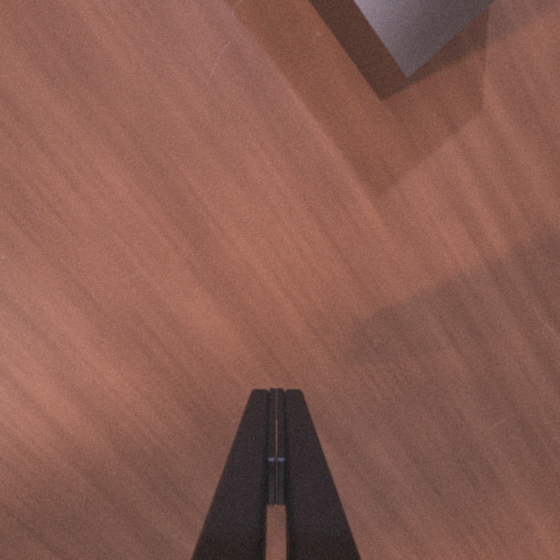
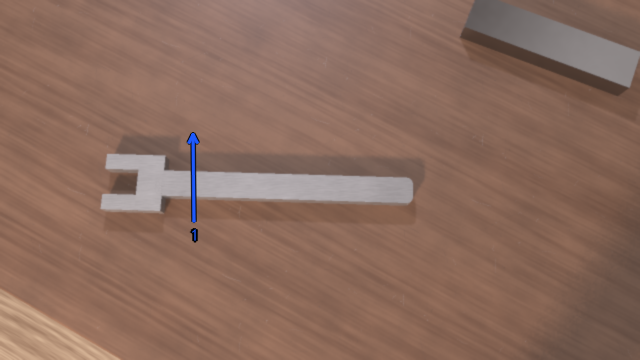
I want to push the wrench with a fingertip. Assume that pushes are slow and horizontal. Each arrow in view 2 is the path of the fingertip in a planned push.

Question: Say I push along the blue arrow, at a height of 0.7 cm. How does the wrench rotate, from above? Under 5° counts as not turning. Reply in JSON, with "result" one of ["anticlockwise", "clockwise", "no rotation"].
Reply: {"result": "clockwise"}
